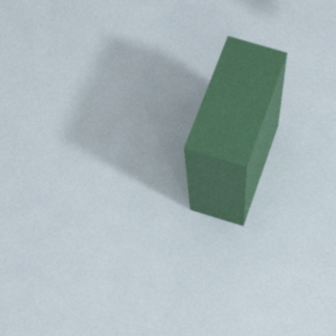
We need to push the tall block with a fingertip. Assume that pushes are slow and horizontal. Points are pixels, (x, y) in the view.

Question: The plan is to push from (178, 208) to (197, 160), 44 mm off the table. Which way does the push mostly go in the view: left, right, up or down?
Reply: up

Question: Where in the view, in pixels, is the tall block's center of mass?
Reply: (236, 135)

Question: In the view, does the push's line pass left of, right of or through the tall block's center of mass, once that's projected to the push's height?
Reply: Left of it

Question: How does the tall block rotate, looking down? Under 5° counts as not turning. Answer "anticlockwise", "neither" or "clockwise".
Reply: clockwise
